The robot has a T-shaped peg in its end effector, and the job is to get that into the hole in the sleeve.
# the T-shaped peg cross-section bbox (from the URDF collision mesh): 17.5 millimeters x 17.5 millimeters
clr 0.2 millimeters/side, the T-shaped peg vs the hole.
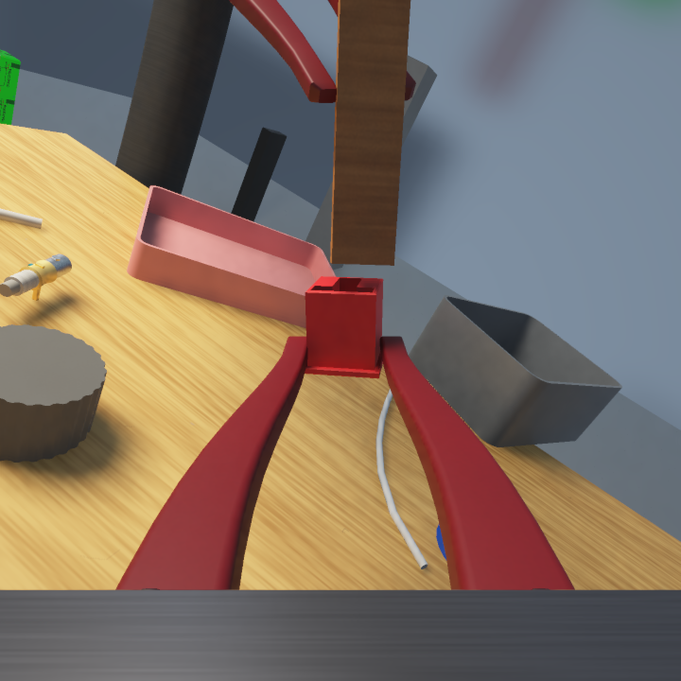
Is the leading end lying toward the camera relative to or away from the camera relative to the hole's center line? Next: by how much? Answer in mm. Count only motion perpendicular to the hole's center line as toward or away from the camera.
Toward, 1 mm
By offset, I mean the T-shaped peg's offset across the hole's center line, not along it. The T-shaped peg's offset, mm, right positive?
4 mm
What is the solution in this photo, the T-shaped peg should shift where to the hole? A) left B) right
A
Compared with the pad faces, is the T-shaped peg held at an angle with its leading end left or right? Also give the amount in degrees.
Left, 8°
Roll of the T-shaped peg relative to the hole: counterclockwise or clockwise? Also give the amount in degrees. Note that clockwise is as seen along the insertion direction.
Counterclockwise, 16°
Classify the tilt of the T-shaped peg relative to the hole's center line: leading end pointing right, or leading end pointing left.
Left
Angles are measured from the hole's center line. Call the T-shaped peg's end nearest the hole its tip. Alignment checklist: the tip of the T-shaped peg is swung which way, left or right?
left
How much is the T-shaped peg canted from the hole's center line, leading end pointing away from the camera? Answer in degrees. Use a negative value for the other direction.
-7
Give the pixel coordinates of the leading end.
[358, 262]
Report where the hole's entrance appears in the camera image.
[346, 284]
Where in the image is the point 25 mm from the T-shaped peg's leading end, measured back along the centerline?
[362, 172]
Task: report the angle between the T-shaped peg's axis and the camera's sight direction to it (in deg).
86°
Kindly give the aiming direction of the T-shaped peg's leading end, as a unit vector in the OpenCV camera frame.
[-0.04, 0.97, 0.24]
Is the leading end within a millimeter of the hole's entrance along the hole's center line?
No
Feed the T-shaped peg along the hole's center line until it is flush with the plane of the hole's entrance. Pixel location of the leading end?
[358, 285]
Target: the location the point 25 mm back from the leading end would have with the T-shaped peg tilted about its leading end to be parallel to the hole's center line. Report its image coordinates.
[359, 172]
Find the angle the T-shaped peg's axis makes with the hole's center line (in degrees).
7°
